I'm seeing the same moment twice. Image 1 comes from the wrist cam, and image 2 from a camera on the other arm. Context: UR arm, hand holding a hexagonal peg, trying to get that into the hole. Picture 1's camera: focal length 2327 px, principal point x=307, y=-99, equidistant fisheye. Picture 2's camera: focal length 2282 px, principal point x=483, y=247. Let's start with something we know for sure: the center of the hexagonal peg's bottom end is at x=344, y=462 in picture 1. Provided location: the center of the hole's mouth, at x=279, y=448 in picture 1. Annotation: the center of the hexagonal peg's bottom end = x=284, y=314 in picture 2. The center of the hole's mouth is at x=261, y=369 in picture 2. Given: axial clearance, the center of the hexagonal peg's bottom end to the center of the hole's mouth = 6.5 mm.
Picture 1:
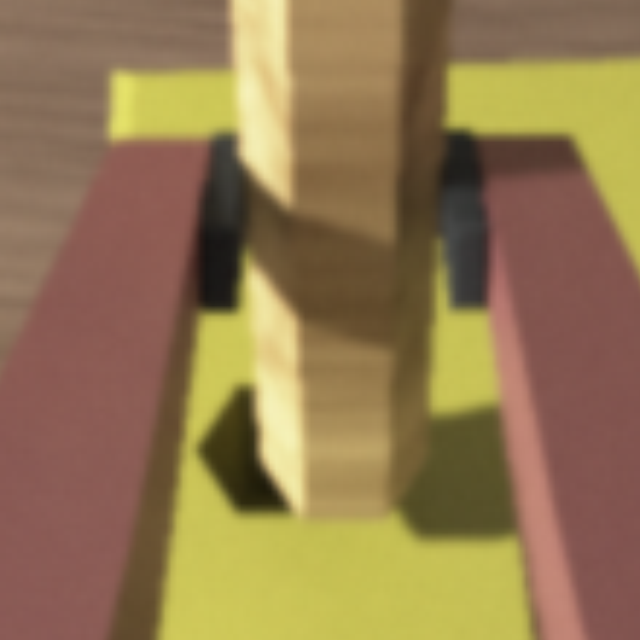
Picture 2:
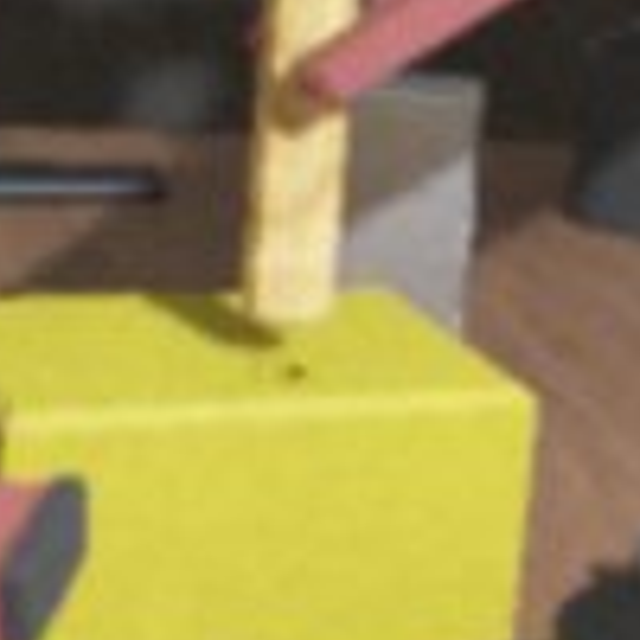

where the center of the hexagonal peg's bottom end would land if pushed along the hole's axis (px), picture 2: x=280, y=357
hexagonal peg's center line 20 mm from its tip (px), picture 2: x=295, y=181
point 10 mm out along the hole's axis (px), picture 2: x=266, y=303
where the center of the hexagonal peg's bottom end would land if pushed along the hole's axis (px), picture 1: x=345, y=499
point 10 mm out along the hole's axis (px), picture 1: x=276, y=388
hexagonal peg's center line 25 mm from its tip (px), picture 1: x=344, y=296
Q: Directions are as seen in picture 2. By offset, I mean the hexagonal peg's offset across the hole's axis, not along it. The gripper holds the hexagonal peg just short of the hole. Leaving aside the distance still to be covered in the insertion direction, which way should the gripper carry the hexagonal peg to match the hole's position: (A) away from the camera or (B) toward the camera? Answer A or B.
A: B
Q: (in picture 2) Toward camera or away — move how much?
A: 6.6 mm toward the camera.
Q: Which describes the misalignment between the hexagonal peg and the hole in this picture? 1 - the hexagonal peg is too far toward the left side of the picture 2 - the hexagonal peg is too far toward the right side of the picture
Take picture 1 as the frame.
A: 2
